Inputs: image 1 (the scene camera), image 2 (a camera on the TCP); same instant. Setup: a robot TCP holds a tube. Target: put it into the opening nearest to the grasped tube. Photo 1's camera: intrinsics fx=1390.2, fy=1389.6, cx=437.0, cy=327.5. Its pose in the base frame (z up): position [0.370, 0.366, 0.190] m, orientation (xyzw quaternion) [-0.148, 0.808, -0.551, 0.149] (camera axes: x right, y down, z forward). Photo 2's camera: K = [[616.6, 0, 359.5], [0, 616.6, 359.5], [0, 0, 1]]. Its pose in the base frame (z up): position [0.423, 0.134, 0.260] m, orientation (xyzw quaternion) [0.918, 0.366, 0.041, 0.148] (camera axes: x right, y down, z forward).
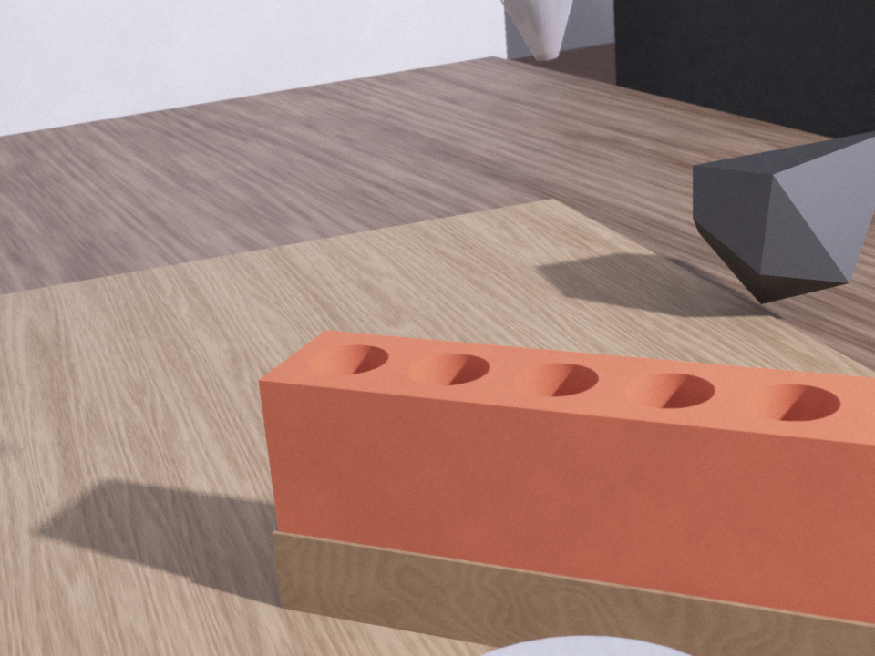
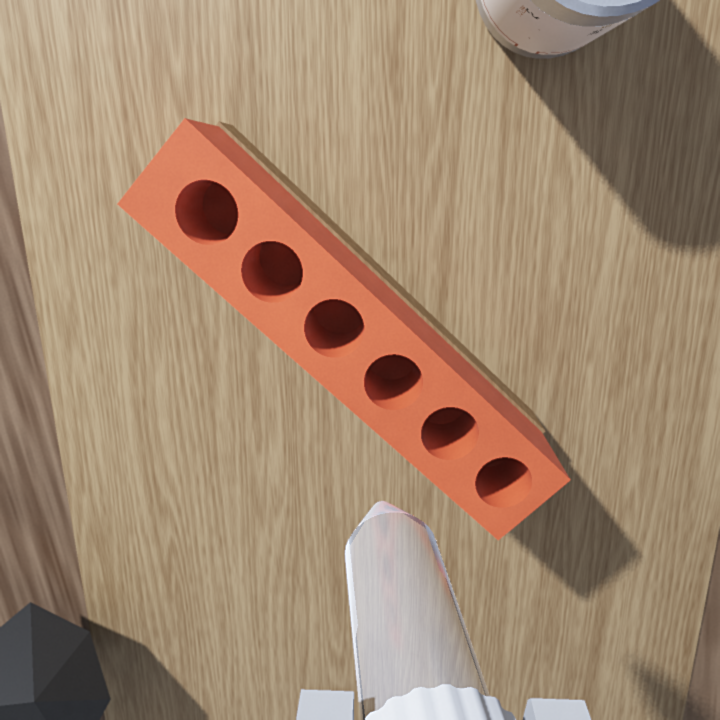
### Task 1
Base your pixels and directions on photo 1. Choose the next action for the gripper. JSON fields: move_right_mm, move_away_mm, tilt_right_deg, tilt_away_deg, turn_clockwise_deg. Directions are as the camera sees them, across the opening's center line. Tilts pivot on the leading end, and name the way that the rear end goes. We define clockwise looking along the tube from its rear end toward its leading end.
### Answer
{"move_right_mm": -1.8, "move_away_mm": -5.7, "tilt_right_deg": 5, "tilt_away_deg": 3, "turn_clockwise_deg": 0}
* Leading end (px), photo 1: [547, 57]
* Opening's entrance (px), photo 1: [555, 379]
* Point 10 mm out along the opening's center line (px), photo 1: [553, 339]
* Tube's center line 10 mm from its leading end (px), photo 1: [540, 12]
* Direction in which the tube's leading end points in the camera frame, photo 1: [0.18, 0.90, 0.39]
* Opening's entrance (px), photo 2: [393, 382]
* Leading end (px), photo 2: [382, 510]
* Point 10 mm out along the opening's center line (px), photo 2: [393, 392]
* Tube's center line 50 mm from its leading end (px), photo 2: [419, 684]
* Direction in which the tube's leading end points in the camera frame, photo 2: [-0.08, -0.29, 0.96]
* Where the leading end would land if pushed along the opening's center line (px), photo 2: [381, 394]
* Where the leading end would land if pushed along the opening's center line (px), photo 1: [562, 369]
